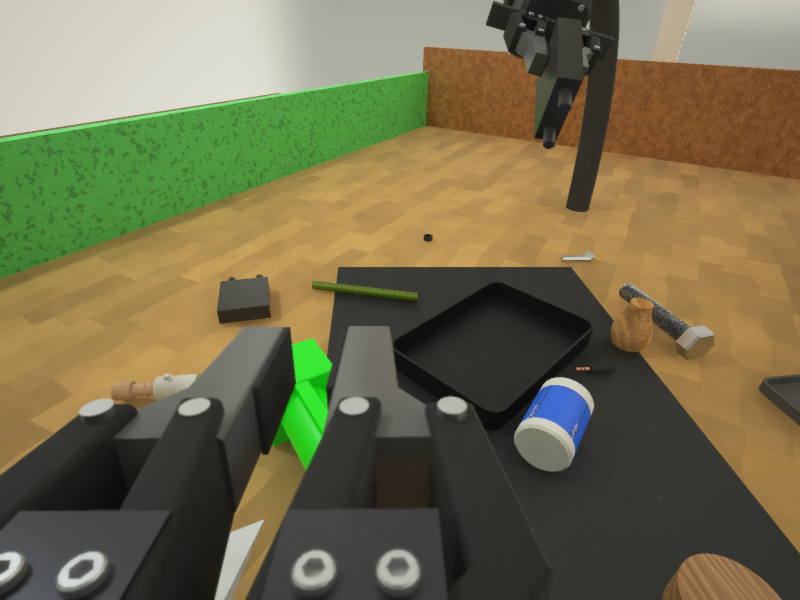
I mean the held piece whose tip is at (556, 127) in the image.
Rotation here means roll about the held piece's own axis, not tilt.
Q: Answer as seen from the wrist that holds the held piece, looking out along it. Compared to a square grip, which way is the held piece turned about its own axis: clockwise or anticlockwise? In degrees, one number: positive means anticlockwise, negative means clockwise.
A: -9

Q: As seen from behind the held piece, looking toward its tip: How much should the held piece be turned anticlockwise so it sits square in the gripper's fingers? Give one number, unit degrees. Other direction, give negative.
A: 9

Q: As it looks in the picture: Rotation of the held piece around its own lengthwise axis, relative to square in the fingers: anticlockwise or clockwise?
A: anticlockwise

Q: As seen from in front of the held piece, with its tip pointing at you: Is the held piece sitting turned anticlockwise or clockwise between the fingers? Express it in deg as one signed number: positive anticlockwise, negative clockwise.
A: 9
